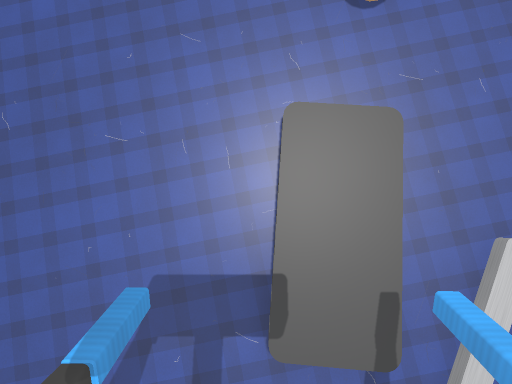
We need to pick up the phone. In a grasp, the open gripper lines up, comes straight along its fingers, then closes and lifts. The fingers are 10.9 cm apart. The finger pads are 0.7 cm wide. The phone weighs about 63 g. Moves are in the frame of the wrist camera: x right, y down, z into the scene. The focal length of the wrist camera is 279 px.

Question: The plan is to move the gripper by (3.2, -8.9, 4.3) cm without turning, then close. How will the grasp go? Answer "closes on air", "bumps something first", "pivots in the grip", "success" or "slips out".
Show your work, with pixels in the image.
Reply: Open fingertips: (239, 104) and (442, 102)
Their height above the table: 1.6 cm
Way in: clear.
Between the pads: nothing. They close 0.7 cm short of it.
Answer: closes on air

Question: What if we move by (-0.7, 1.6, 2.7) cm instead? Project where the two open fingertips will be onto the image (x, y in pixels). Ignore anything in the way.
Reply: (157, 309) and (382, 312)

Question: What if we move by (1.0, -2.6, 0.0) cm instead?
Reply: (176, 232) and (460, 234)
